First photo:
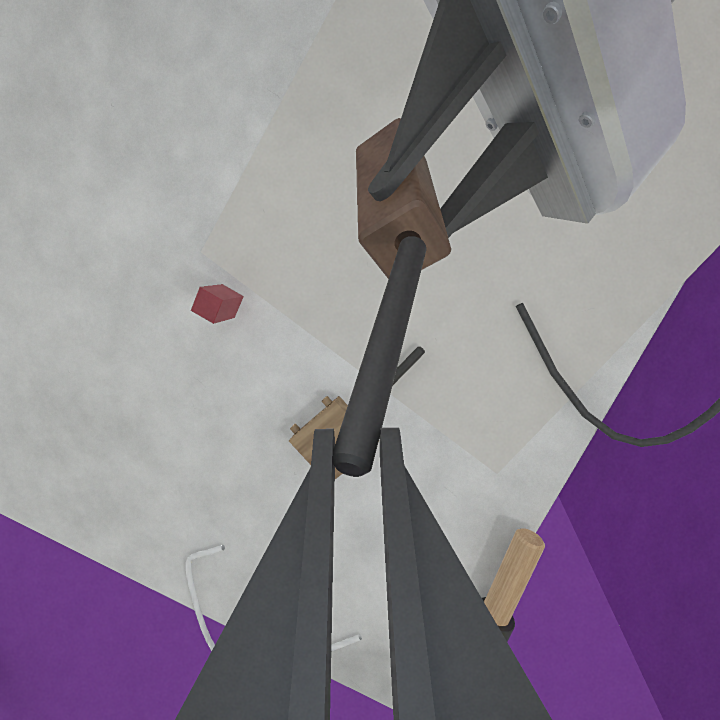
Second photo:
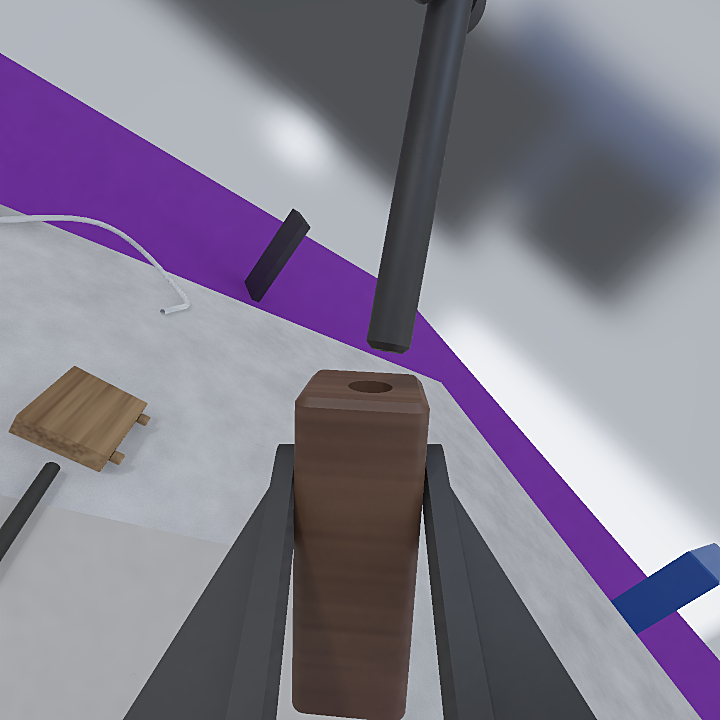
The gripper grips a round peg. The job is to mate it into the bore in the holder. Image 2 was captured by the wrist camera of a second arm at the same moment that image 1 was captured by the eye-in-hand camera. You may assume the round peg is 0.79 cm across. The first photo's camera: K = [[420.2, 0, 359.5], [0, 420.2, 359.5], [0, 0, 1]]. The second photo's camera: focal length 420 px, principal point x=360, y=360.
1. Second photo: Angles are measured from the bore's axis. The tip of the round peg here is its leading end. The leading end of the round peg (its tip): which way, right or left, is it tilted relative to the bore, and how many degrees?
Left, 7°

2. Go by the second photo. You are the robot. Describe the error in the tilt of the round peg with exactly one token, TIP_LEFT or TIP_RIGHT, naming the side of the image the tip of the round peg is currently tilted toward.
TIP_LEFT

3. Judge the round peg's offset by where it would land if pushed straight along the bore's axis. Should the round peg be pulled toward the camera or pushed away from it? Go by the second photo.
pushed

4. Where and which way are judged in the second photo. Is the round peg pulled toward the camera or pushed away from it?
pulled

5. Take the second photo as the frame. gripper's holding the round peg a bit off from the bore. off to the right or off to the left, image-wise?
to the right

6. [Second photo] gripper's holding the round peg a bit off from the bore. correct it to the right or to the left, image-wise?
to the left

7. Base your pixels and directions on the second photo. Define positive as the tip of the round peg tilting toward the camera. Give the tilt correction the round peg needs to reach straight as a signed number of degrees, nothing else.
-14

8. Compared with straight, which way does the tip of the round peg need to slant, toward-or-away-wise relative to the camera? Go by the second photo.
Away from the camera
